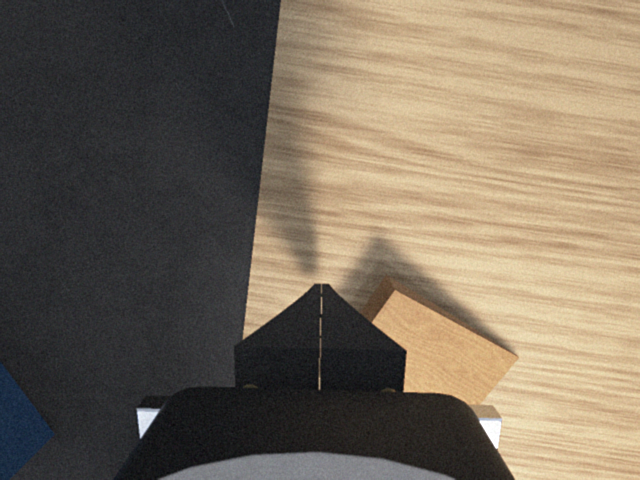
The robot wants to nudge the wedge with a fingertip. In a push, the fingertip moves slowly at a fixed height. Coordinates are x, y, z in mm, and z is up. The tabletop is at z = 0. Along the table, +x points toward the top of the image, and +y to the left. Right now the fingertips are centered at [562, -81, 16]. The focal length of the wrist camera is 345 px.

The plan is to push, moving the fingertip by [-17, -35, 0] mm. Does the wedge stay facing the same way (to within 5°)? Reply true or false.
true

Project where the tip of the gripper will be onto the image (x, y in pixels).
[390, 331]
